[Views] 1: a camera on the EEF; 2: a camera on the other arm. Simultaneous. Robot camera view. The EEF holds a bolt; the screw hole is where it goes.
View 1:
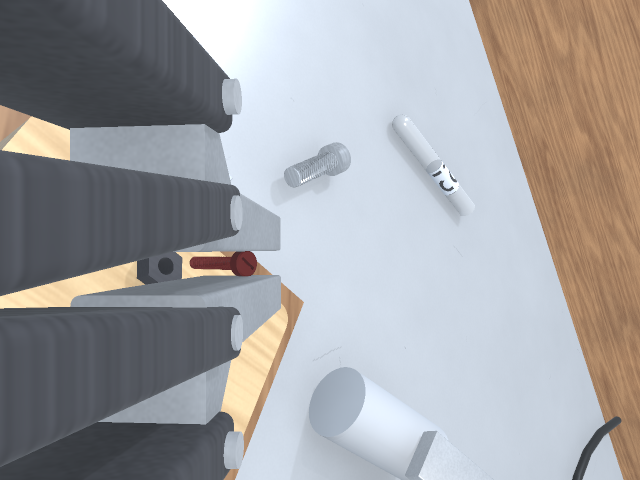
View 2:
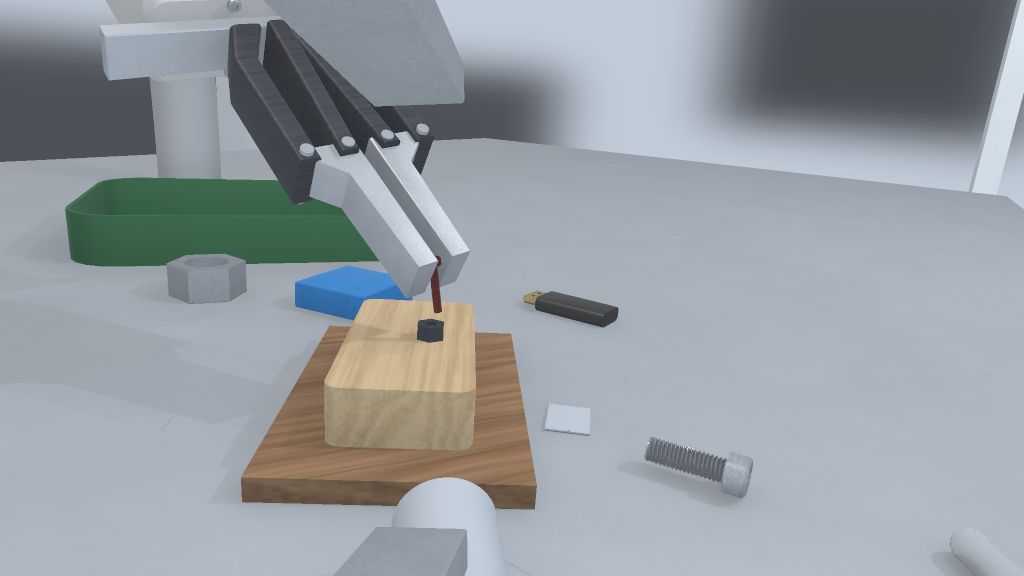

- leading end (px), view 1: [194, 262]
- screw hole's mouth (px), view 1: [165, 266]
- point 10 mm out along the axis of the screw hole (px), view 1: [190, 259]
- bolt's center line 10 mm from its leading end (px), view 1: [220, 263]
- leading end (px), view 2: [437, 311]
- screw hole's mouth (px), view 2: [430, 323]
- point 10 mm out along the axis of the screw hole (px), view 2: [431, 296]
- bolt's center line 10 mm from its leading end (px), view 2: [435, 284]
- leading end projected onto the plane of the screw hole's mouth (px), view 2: [437, 327]
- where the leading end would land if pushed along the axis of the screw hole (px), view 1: [181, 266]
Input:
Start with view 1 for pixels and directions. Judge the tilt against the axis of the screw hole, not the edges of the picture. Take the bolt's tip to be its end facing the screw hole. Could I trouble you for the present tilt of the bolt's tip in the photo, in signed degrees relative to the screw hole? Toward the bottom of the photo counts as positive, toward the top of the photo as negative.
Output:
-9°
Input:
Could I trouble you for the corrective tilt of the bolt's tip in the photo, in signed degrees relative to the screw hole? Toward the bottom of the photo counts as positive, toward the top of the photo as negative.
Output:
+9°
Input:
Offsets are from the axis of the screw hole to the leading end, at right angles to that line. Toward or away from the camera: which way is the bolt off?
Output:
Away from the camera
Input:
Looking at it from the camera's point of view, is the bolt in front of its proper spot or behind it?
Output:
behind
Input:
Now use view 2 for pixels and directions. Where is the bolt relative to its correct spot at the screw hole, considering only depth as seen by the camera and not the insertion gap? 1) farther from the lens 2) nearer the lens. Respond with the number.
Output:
2
